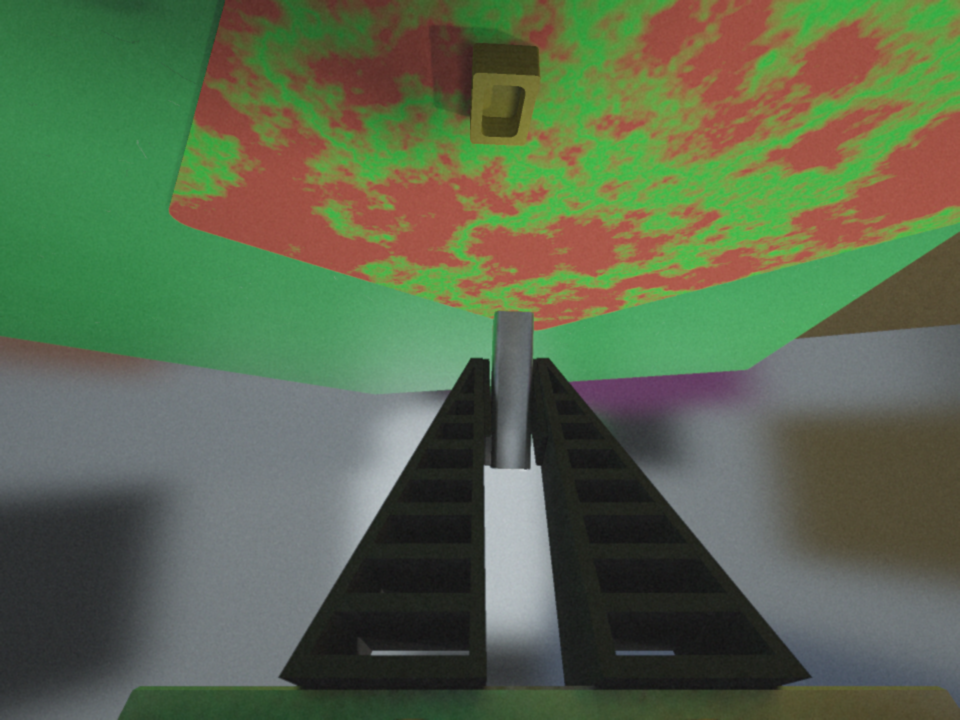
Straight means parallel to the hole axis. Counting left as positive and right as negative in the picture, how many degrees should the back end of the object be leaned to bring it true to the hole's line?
-3°
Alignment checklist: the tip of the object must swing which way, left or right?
left
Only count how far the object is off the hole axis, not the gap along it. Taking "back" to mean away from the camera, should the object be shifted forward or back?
forward
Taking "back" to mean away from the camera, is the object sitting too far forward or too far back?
too far back
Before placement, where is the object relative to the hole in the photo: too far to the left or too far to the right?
It's too far to the right.
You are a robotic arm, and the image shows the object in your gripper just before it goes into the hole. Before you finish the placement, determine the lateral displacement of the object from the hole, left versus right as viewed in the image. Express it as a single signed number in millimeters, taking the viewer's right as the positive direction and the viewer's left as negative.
+1.4 mm
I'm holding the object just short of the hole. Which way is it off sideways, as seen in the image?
Right.
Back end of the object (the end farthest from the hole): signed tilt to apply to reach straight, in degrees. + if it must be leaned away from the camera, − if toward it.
-6°
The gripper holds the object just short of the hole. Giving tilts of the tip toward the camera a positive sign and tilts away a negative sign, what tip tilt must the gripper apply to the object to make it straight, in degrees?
-6°
